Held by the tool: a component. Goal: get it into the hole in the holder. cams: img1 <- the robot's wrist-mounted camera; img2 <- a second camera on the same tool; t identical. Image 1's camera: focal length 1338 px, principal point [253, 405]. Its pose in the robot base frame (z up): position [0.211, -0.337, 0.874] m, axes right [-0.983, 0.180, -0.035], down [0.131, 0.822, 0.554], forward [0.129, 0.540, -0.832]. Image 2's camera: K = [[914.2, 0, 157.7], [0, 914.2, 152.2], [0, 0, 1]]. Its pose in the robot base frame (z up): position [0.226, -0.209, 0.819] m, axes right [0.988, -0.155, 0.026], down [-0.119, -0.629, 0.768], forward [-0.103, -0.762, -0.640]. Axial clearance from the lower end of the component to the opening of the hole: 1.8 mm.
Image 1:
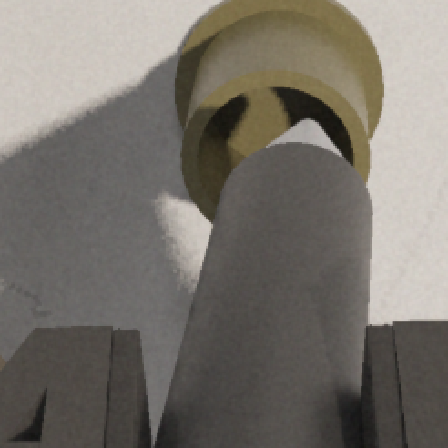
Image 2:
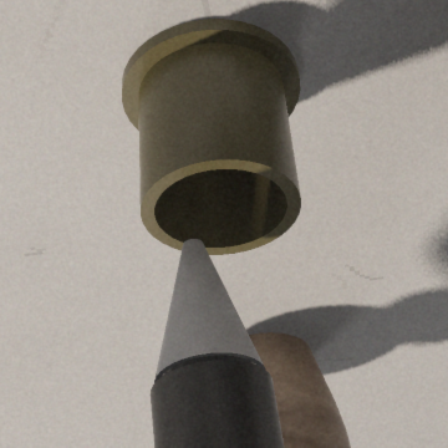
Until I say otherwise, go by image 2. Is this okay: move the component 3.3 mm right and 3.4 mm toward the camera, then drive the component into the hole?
Not yet. Tilt the component's back end 3.2 degrees left, pivoting on its tip. Then make that move, and push it straight in.
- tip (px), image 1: [308, 131]
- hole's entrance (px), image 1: [275, 162]
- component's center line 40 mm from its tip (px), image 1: [271, 372]
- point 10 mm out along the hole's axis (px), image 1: [272, 209]
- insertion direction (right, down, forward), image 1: [0.04, -0.55, 0.83]
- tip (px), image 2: [192, 244]
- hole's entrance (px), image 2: [220, 210]
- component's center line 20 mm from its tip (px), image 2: [215, 418]
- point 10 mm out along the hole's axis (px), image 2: [227, 290]
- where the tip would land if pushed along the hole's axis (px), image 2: [192, 230]
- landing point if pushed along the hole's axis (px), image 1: [308, 123]
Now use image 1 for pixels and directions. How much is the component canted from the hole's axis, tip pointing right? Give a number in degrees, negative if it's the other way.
3.3
